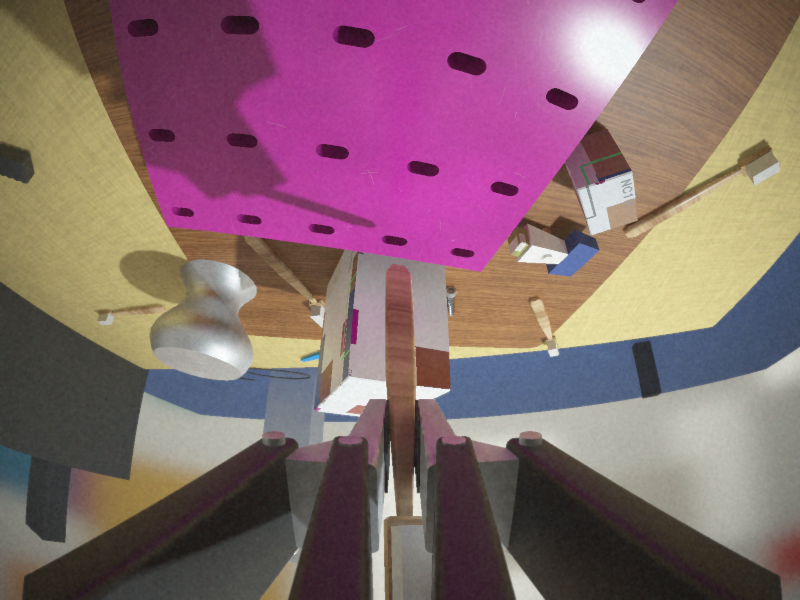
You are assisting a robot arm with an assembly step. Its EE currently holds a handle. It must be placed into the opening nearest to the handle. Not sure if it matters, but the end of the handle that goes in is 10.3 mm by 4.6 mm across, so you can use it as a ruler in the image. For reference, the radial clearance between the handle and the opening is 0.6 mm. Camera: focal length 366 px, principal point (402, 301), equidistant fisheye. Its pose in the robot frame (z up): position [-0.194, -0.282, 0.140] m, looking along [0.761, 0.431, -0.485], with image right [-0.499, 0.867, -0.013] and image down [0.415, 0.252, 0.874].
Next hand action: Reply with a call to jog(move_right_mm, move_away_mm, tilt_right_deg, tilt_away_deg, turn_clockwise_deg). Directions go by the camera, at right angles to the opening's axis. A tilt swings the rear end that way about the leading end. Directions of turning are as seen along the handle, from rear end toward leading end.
jog(-1.9, 6.8, -2, 8, -3)
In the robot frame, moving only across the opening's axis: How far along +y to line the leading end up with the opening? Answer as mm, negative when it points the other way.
2
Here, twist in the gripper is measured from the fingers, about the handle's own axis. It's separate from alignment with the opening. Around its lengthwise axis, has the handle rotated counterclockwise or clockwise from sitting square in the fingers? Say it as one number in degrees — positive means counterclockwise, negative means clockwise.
-17
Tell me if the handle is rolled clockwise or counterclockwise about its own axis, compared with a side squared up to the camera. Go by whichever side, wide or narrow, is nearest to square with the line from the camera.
clockwise
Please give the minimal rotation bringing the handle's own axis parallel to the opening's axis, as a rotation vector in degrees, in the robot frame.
[-2, 8, 0]
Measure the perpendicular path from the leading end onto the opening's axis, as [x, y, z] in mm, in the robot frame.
[6.9, 1.5, 0.0]
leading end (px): (398, 267)
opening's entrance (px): (394, 240)
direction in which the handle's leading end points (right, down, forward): [-0.02, -0.80, 0.60]
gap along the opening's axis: 19 mm
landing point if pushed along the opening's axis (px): (399, 230)
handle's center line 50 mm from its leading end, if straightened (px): (395, 392)
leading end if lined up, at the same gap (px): (393, 276)
